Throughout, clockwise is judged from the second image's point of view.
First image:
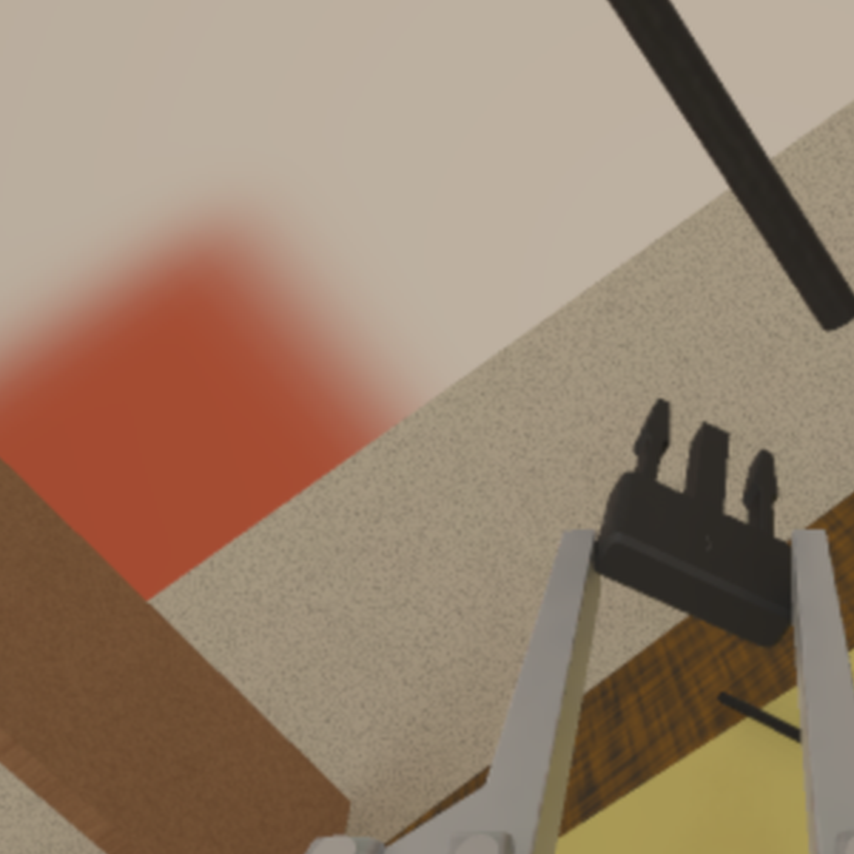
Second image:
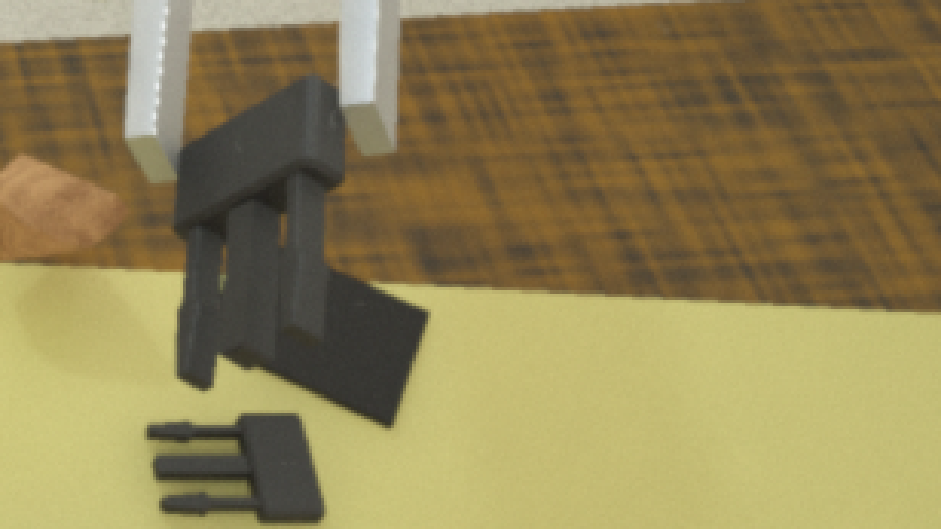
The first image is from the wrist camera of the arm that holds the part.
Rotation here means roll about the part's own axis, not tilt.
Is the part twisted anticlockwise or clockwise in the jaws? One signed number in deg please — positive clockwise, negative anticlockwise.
-29.1
